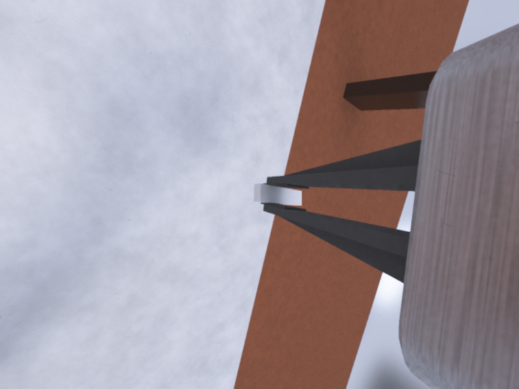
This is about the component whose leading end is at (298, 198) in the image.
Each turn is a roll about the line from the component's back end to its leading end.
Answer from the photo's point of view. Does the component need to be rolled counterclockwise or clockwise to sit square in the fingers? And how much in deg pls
7 degrees clockwise

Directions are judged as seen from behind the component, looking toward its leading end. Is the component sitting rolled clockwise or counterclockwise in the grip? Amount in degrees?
7 degrees counterclockwise
